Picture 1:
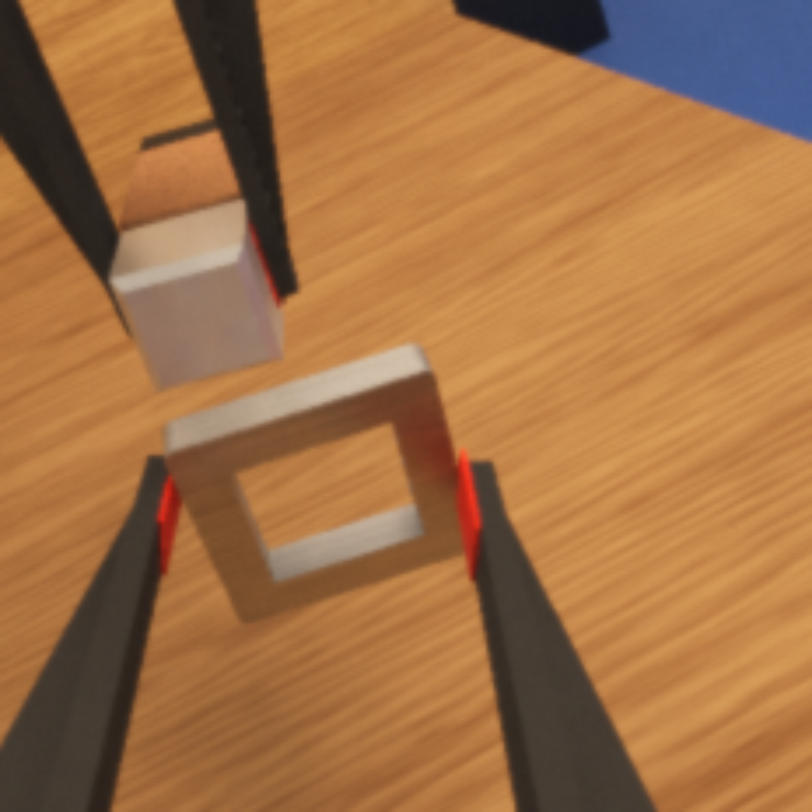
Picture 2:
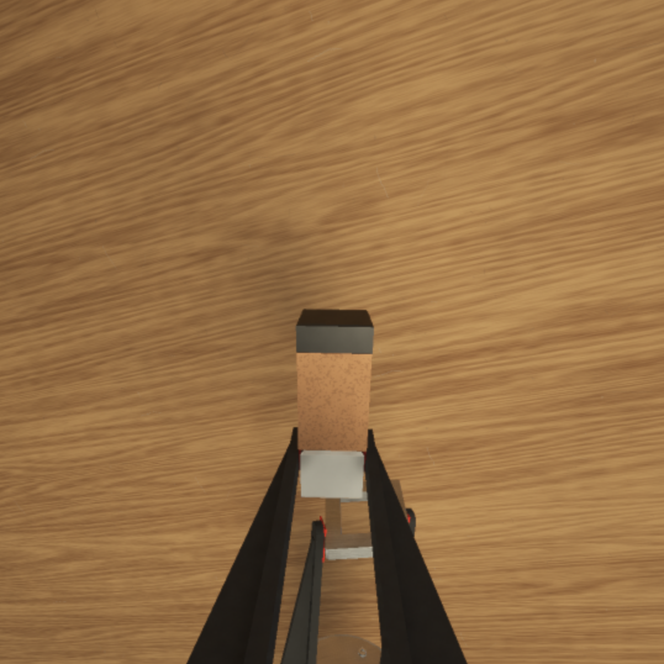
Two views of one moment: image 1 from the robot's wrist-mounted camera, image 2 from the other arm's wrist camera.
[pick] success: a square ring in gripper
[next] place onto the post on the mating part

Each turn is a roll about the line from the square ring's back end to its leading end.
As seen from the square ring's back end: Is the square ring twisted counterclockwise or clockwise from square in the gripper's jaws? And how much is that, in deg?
15° counterclockwise

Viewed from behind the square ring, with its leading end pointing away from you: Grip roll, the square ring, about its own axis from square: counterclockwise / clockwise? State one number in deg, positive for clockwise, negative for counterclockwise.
-15

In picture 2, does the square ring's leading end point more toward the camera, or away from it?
toward

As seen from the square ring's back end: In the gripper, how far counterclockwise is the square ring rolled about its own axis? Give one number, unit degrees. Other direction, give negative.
15

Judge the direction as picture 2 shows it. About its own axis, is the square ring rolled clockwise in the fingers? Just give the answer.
yes
